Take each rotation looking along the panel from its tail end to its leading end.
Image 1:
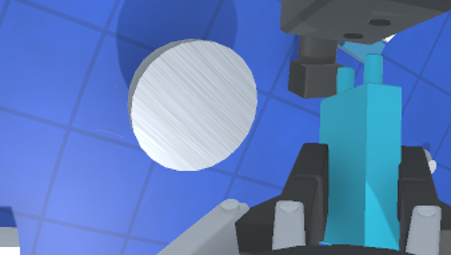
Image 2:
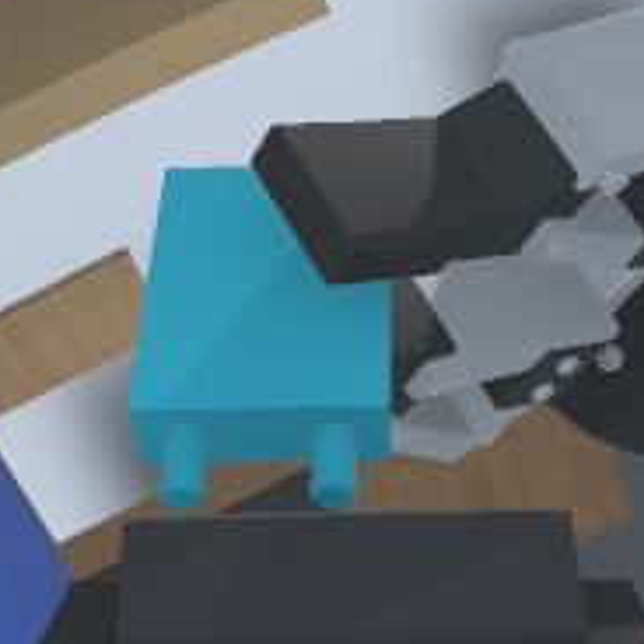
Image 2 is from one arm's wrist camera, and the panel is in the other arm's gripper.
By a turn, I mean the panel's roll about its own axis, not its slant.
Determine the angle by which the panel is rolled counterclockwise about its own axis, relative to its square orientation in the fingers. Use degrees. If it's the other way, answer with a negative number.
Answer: -29
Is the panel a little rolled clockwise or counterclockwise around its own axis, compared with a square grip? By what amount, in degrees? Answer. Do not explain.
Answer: clockwise, 29°
